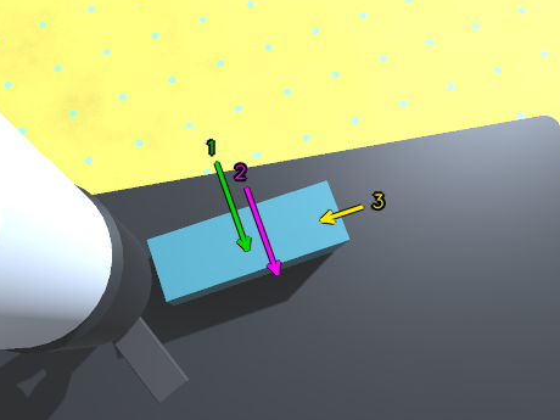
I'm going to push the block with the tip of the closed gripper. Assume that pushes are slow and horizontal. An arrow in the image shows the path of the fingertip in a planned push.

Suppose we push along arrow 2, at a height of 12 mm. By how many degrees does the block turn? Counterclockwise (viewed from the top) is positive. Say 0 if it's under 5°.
-45
